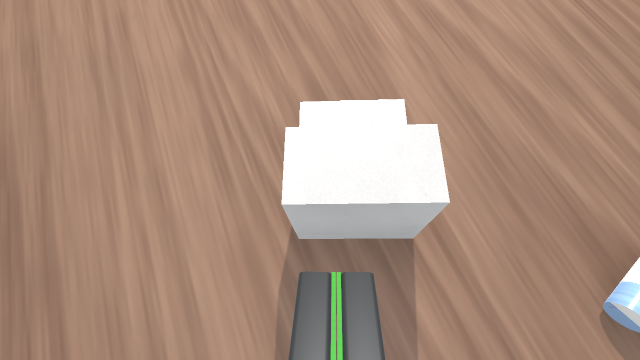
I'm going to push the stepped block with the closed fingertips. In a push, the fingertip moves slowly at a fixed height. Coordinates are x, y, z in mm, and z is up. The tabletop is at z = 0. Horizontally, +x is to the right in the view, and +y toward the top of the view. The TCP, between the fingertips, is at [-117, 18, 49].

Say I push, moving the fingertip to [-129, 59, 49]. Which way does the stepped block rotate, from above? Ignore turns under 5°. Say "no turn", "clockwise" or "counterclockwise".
clockwise

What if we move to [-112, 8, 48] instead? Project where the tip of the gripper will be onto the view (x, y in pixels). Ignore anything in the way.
[350, 323]

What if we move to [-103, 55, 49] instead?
[371, 182]
